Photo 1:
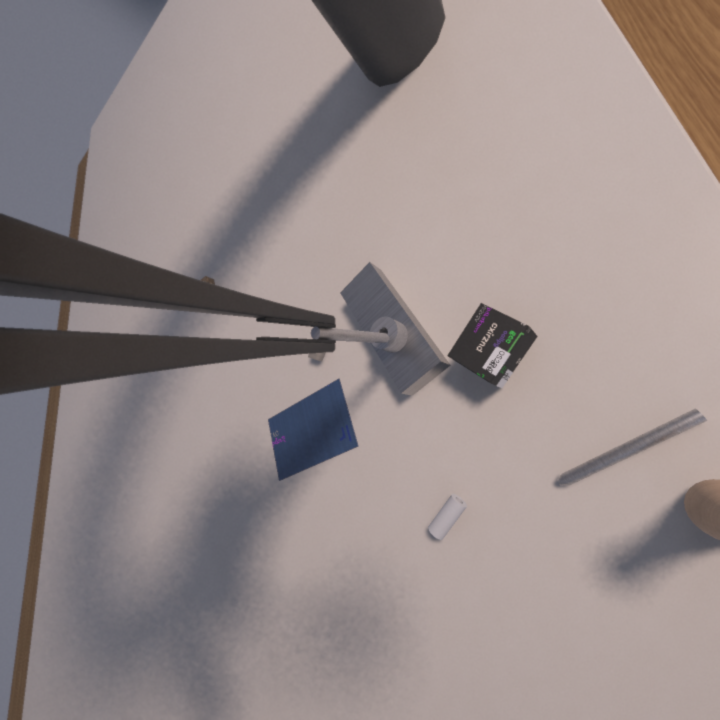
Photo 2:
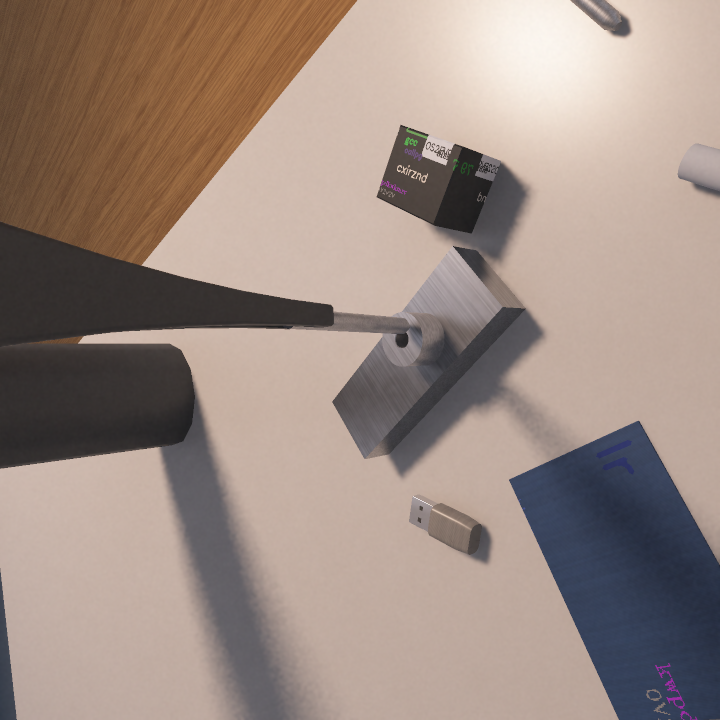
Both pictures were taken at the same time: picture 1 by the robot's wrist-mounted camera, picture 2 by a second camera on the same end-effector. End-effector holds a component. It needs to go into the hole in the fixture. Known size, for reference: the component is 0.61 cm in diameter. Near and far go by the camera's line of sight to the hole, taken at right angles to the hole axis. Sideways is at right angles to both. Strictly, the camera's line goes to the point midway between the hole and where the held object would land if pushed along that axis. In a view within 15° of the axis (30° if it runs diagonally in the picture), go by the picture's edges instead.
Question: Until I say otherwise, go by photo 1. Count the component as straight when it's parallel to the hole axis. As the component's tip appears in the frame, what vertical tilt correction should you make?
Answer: Tip tilted down
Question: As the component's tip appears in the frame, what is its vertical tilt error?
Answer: Tip tilted up
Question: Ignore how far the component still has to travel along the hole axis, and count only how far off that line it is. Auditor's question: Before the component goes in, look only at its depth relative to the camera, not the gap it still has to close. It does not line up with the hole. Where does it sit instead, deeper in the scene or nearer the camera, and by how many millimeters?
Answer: Nearer the camera, 5.9 mm
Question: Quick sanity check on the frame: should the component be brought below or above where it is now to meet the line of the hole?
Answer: Above
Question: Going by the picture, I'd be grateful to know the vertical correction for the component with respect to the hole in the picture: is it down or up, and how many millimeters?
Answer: Up, 2.2 mm
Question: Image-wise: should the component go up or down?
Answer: Up
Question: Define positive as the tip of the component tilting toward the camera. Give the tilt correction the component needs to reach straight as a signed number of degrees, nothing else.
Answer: 4
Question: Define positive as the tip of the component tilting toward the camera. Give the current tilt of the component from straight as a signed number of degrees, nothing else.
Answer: -4
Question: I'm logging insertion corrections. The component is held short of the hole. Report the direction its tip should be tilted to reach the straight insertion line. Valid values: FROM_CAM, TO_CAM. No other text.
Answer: TO_CAM
